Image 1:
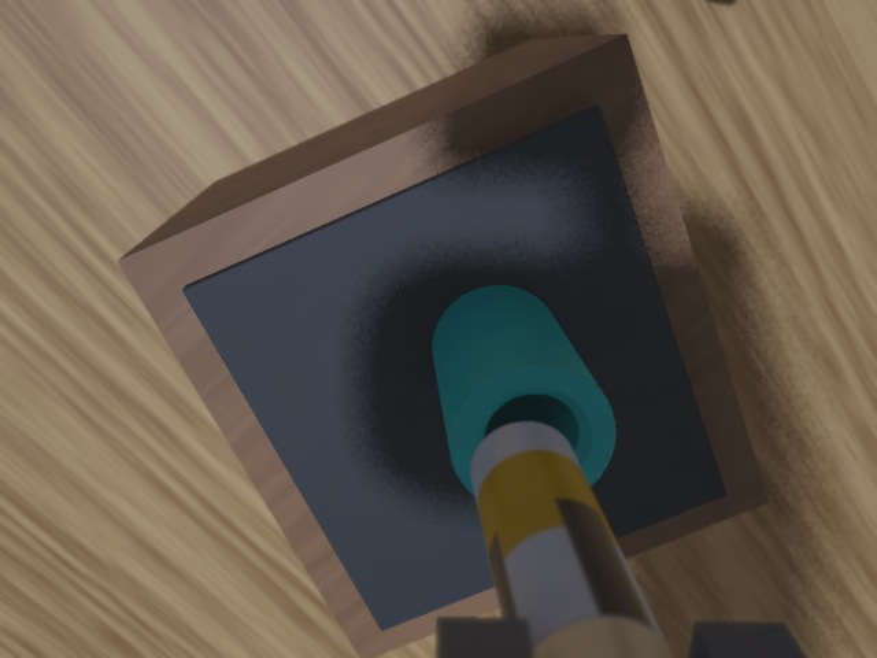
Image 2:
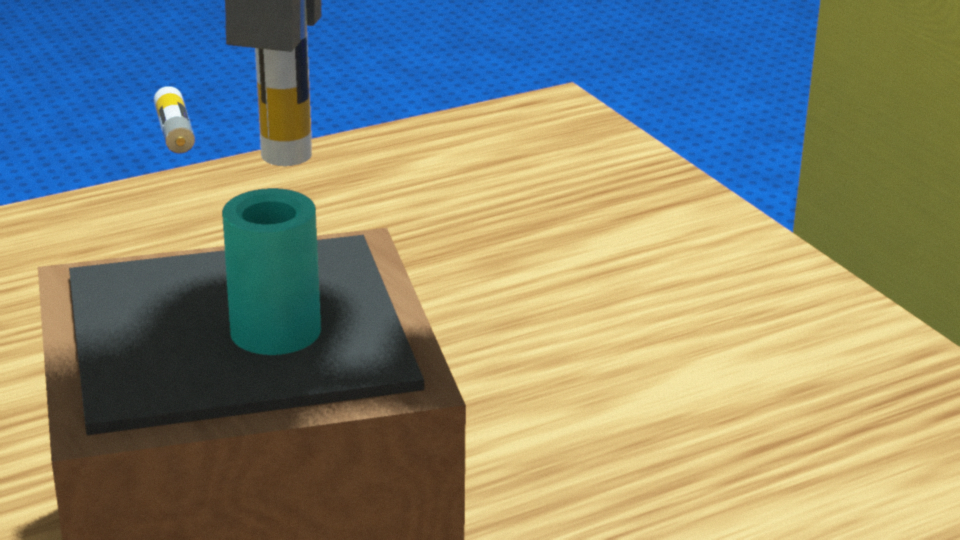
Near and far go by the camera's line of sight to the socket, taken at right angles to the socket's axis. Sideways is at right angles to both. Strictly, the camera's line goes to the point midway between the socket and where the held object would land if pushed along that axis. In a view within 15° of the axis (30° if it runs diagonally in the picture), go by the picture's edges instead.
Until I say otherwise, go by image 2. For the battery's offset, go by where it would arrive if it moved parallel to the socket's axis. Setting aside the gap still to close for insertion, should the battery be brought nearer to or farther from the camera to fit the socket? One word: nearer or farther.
nearer

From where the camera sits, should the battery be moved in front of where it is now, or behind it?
in front

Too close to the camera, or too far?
Too far.

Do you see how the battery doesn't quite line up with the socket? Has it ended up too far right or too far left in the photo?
It's ended up too far right.

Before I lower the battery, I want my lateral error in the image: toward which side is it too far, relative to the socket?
The right.

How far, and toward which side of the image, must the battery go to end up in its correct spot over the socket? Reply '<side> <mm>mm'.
left 5.8mm
